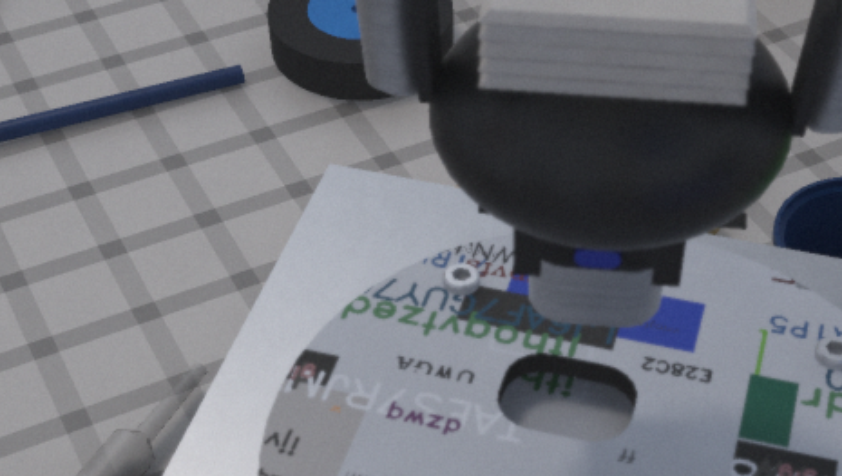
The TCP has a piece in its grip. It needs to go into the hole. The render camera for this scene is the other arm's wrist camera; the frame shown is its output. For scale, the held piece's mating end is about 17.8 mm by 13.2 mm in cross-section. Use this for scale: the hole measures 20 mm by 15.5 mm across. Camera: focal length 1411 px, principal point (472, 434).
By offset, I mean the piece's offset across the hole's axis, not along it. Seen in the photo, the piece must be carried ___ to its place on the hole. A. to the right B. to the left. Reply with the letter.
B

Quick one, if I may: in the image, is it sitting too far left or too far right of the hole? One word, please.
right

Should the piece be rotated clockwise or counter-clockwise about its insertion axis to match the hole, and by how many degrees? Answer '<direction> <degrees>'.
clockwise 9

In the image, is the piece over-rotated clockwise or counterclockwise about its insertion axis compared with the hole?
counterclockwise
